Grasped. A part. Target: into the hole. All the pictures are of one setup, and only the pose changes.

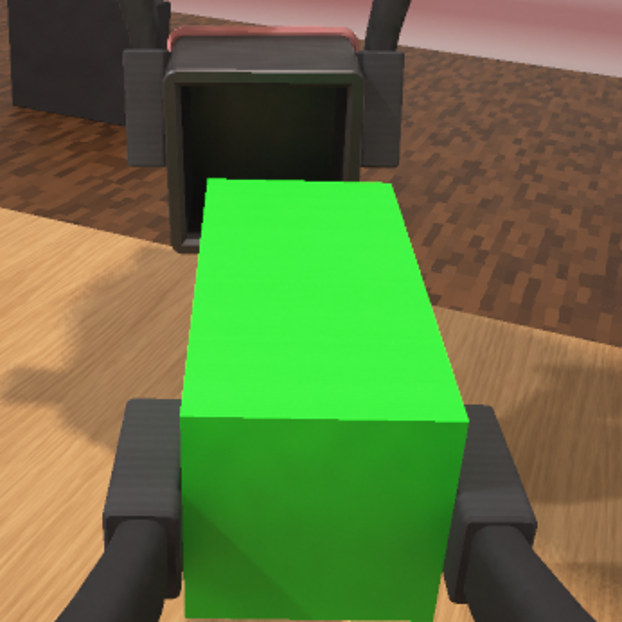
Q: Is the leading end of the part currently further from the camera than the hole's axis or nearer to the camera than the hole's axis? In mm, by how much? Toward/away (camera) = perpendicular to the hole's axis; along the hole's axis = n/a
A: Further, 8 mm
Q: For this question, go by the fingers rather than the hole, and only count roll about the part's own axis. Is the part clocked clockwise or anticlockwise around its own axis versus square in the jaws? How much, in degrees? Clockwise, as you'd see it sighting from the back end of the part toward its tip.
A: 0 deg
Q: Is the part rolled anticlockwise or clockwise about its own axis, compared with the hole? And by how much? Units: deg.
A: Clockwise, 1 deg
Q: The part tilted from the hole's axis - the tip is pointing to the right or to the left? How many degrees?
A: 0 deg
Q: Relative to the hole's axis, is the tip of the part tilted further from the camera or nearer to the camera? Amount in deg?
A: 0 deg
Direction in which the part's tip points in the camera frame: [0.00, -0.52, 0.85]

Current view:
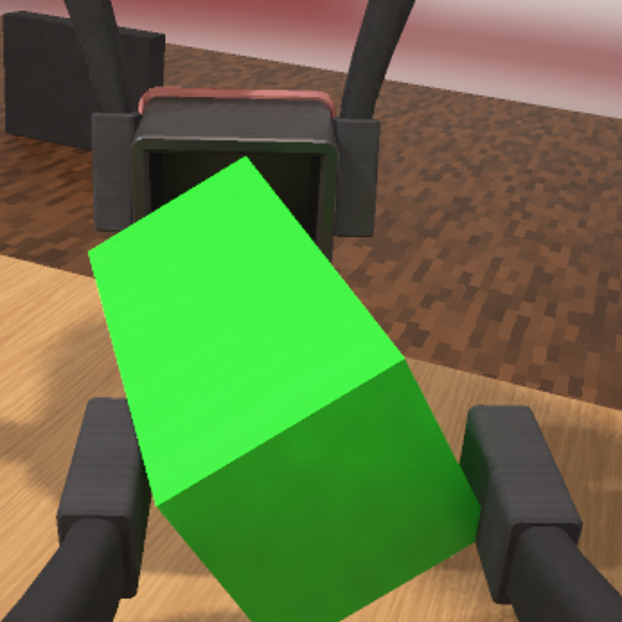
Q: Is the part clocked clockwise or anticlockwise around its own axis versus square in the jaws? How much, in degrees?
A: Anticlockwise, 29 deg
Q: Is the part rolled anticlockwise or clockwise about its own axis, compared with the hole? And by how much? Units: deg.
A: Anticlockwise, 29 deg
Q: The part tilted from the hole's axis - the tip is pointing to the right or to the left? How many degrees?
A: Left, 15 deg
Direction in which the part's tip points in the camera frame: [-0.26, -0.49, 0.83]

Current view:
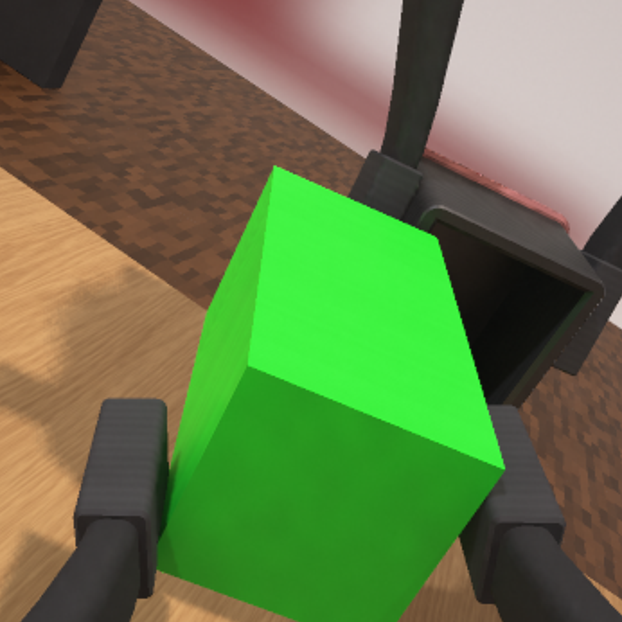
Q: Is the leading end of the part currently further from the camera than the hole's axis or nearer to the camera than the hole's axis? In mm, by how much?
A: Nearer, 20 mm
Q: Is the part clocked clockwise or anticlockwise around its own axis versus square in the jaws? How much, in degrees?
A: Clockwise, 22 deg
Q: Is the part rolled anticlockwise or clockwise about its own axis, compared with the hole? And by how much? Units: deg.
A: Anticlockwise, 2 deg
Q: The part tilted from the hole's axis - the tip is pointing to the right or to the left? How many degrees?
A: Right, 3 deg
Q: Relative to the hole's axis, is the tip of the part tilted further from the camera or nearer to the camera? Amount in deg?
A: Further, 3 deg
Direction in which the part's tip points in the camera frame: [0.06, -0.48, 0.88]

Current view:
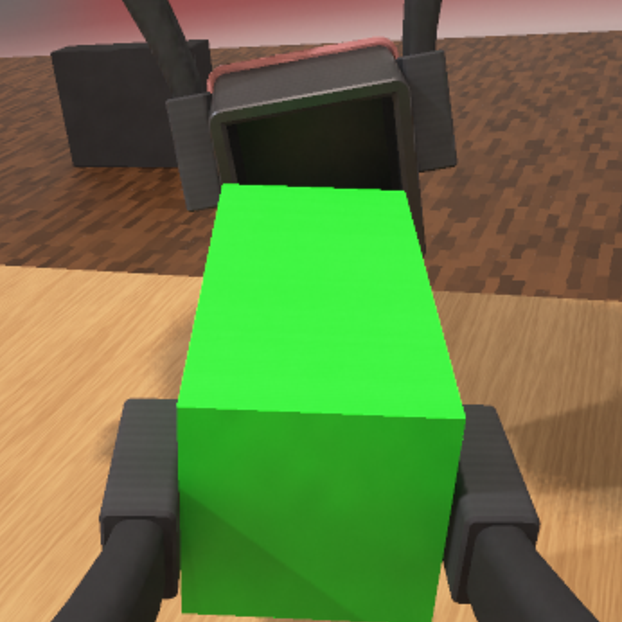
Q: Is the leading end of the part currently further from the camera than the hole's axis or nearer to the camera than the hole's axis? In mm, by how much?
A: Further, 6 mm
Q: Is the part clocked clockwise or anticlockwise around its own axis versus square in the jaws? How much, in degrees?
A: 0 deg
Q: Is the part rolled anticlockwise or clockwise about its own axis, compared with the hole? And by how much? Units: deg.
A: Clockwise, 12 deg
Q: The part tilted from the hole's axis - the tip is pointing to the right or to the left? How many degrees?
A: Right, 2 deg
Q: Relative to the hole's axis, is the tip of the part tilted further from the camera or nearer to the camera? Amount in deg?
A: Further, 1 deg
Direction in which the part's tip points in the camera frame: [0.04, -0.50, 0.86]
